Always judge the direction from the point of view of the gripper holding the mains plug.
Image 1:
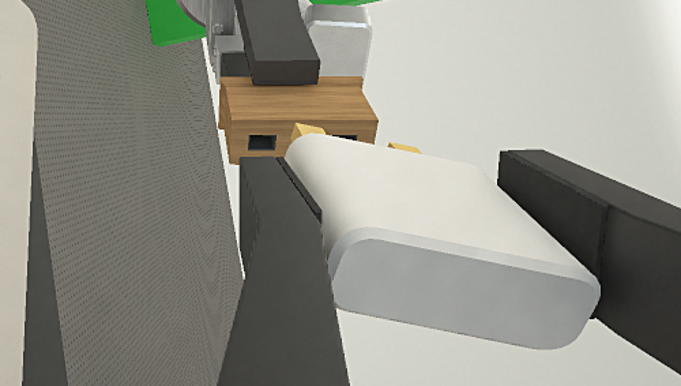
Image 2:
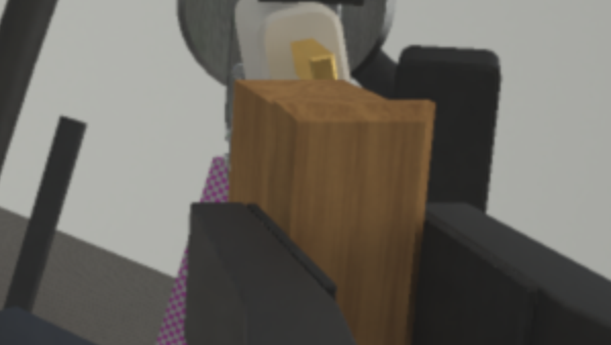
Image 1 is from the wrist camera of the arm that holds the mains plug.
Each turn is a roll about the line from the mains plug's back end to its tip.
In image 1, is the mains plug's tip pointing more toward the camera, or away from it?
Away
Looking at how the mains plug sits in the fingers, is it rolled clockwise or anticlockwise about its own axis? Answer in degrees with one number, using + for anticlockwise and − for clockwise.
-13
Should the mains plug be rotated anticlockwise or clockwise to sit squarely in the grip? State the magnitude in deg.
Anticlockwise, 13°
